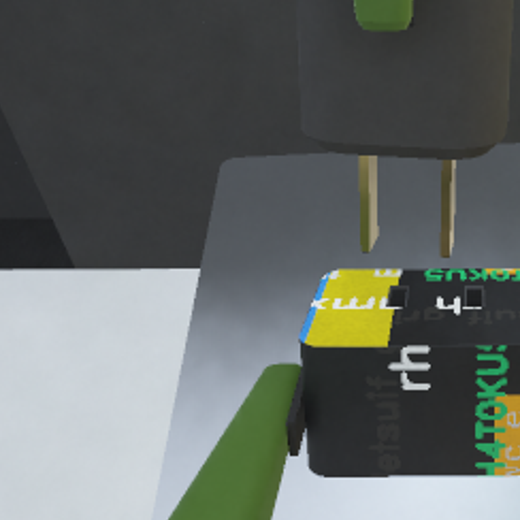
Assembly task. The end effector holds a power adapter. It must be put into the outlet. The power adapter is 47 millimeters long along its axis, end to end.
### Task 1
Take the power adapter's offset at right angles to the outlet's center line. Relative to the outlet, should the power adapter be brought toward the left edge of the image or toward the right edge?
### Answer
It should be brought toward the right edge.
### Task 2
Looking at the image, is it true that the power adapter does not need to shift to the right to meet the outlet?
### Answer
No
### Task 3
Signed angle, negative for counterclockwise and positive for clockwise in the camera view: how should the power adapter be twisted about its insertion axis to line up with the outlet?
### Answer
-6°
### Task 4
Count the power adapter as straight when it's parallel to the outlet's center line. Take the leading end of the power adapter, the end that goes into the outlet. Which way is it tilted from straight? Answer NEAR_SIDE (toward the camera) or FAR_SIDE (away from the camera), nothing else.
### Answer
FAR_SIDE
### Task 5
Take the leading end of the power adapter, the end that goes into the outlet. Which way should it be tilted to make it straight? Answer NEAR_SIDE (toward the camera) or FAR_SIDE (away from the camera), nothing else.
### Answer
NEAR_SIDE
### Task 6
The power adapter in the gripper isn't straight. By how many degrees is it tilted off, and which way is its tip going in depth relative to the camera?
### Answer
3°, tip away from the camera
